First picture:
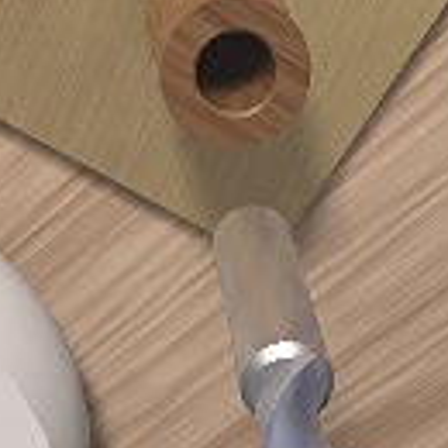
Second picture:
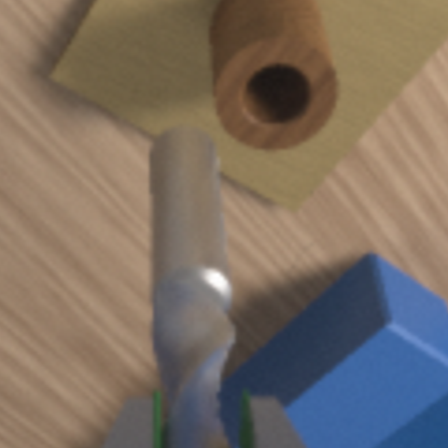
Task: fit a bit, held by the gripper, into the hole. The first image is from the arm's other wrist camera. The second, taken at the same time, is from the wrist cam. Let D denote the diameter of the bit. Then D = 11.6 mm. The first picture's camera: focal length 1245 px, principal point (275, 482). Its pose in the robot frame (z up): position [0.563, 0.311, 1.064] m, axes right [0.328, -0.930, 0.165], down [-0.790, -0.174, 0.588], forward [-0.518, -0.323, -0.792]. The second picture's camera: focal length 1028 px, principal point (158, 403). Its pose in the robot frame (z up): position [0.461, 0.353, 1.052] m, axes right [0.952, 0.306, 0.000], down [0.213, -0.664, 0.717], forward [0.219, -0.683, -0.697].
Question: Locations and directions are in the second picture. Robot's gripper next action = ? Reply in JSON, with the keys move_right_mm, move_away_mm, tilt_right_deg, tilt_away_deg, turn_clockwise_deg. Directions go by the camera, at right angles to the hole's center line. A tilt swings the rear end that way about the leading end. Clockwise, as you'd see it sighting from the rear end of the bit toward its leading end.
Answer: {"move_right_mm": 17.6, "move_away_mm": 2.8, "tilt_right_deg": -1, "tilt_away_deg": 2, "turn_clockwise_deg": 0}

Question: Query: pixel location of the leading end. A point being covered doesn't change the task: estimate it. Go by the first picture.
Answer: (251, 238)

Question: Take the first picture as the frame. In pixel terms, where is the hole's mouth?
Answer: (236, 74)

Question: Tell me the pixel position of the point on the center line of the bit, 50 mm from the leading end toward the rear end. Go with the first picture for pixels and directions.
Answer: (296, 421)

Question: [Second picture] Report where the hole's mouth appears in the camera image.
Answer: (275, 96)

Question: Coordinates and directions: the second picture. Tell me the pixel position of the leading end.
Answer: (183, 152)

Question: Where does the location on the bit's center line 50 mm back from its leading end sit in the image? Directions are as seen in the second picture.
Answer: (193, 335)

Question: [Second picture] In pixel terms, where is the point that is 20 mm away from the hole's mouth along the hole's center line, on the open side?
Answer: (285, 154)

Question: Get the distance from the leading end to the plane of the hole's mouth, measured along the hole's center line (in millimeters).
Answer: 20 mm

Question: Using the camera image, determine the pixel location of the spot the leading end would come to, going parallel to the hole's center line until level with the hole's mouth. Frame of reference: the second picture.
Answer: (181, 94)

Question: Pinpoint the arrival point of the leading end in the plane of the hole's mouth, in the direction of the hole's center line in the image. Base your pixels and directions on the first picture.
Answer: (232, 185)
